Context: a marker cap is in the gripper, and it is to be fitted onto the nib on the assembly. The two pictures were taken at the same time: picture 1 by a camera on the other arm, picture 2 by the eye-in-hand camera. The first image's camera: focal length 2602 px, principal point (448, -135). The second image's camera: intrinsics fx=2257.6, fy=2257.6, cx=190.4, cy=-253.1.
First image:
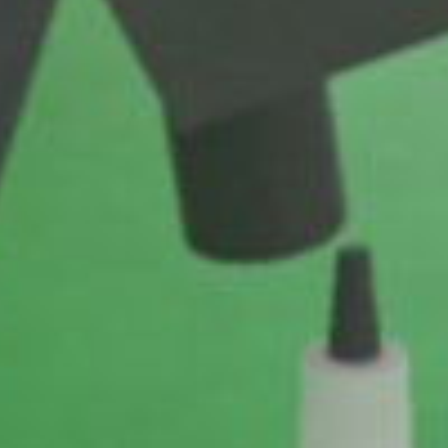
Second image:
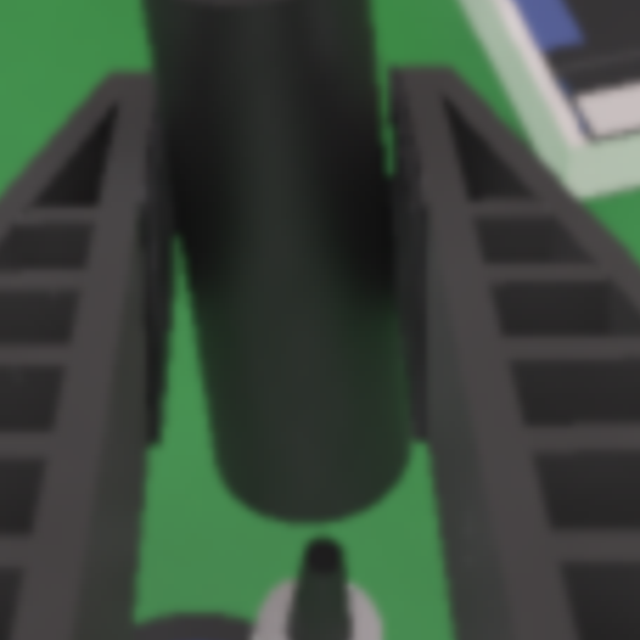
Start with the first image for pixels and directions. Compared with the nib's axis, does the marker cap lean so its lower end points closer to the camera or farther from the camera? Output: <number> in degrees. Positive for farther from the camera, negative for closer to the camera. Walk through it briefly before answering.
Lower end at (266, 227)
10 mm back along its center line: (251, 127)
If it were straight, that would be at (265, 122)
The difference has a component of 3.4 px closer to the camera
At about 3.3 px/mm, that's 3.4 / 3.3 = 1.0 mm
Its top leans asin(1.0 / 10) = 6° that way, so its lower end points farther from the camera
So: 6
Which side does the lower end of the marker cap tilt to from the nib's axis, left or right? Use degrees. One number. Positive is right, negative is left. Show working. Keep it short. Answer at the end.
Lower end at (266, 227)
10 mm back along its center line: (251, 127)
If it were straight, that would be at (265, 122)
The difference has a component of 13.8 px left
At about 11.1 px/mm, that's 13.8 / 11.1 = 1.2 mm
Its top leans asin(1.2 / 10) = 7° that way, so its lower end points right
So: 7
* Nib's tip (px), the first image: (353, 250)
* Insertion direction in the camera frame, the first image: [0.00, 0.98, 0.20]
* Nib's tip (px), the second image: (324, 555)
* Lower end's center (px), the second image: (313, 446)
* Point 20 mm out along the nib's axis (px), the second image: (334, 388)
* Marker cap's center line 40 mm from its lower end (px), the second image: (260, 34)
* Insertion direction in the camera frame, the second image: [0.00, 0.79, 0.61]
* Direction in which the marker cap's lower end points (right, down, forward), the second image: [0.12, 0.85, 0.51]
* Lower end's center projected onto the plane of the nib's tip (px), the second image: (312, 463)
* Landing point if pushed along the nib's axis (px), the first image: (267, 251)
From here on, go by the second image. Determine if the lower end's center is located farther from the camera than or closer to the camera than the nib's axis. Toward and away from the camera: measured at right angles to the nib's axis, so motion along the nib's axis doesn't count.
Farther
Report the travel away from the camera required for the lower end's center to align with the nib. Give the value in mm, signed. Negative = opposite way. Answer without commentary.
-7.8
